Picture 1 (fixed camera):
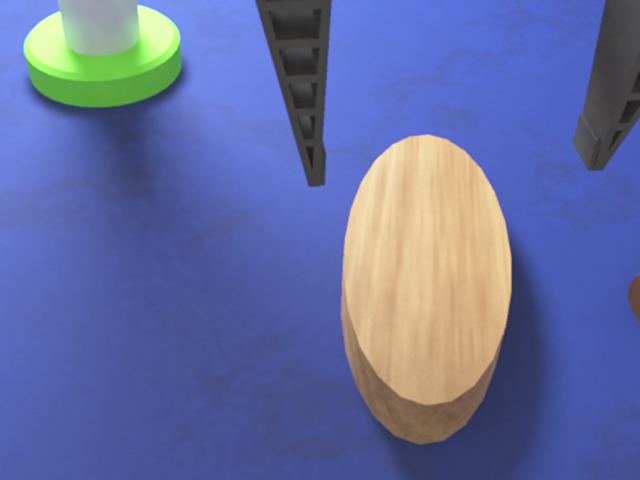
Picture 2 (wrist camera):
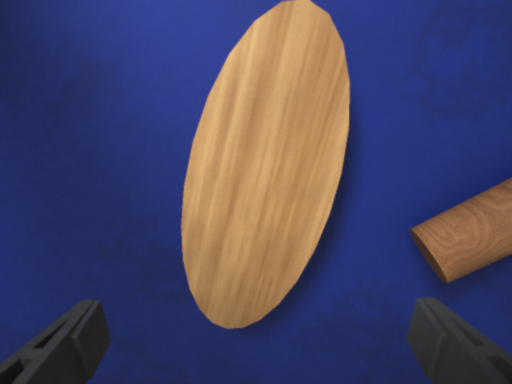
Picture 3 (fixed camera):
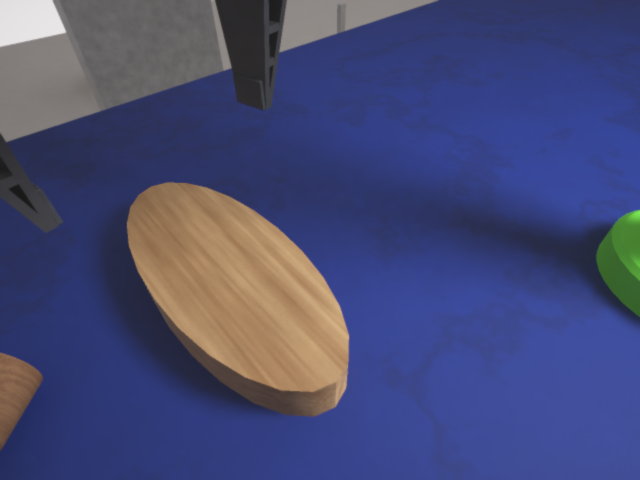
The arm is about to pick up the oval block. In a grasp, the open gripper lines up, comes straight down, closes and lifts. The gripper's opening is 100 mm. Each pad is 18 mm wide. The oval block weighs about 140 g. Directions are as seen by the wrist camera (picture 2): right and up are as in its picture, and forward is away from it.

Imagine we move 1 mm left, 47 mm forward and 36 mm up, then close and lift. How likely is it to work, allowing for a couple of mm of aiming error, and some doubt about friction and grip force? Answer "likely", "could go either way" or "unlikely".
could go either way
